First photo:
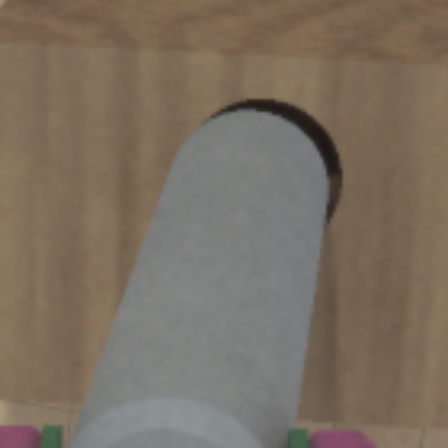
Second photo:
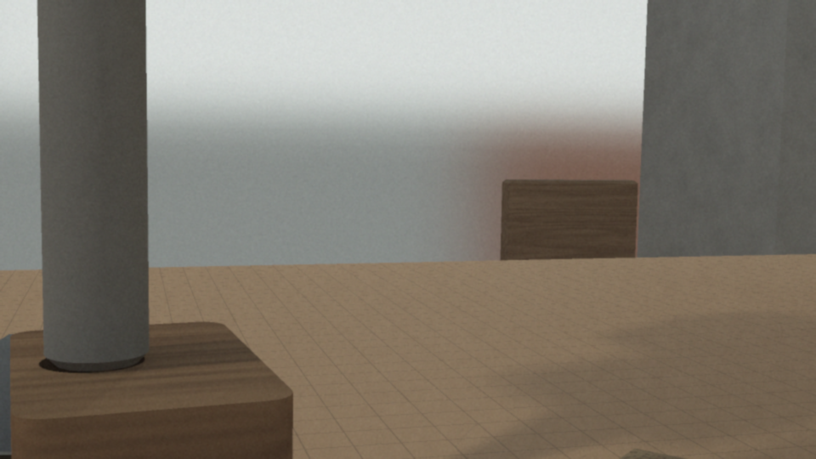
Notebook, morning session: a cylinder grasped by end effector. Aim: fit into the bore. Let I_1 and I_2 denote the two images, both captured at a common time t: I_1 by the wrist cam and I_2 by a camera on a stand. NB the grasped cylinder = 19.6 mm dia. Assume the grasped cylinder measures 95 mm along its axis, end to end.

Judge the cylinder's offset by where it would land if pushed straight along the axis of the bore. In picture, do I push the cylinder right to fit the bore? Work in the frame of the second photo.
No

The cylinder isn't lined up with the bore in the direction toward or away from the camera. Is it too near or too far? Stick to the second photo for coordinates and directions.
Too near
